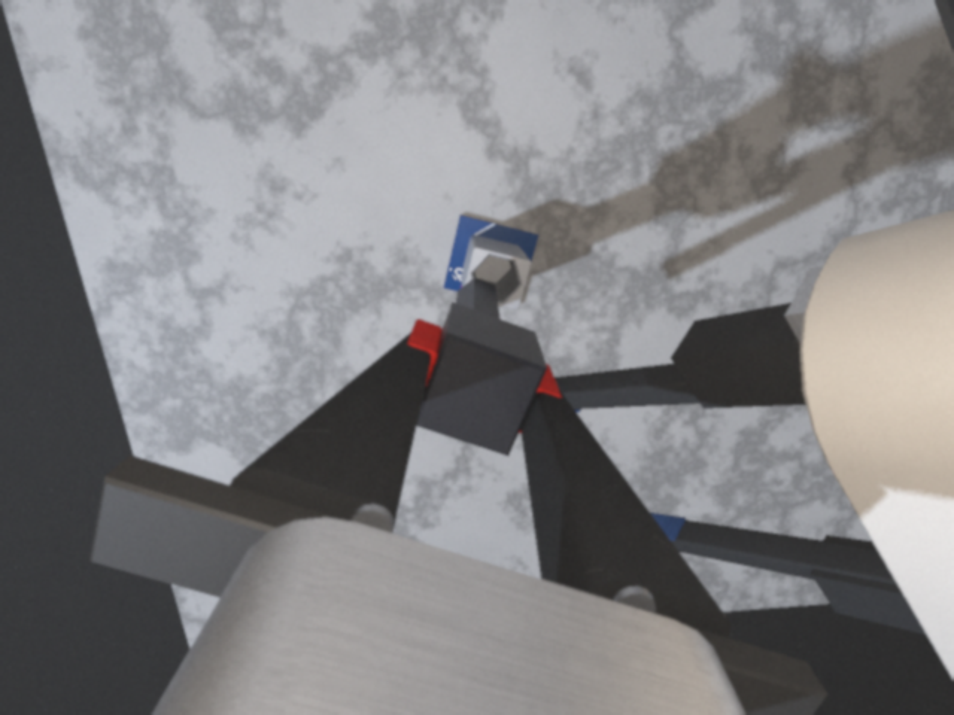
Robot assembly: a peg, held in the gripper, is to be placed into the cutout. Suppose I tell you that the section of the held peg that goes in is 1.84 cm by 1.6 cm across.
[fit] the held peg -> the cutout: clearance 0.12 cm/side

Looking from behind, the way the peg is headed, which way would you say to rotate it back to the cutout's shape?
Counterclockwise.
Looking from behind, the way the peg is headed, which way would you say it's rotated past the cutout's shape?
Clockwise.
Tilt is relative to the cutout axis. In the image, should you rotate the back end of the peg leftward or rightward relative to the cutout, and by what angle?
Rightward, 2°
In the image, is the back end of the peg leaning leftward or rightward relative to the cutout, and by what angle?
Leftward, 2°
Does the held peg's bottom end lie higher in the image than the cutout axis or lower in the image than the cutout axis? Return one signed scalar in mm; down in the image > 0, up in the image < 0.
6.5
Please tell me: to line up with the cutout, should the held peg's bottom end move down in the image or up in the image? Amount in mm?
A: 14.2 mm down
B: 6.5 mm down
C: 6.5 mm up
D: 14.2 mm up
C
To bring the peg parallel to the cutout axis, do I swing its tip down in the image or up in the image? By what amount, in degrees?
1 deg down
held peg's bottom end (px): (478, 298)
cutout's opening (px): (496, 279)
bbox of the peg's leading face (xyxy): [458, 278, 498, 318]
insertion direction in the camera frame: [-0.03, -0.32, 0.95]
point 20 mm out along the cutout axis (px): (499, 288)
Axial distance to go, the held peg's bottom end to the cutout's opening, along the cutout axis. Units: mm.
Can't tell exactly from nearly end-on: about 0 to 16 mm. A side view would settle it.
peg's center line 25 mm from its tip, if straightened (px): (480, 312)
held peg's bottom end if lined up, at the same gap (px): (497, 283)
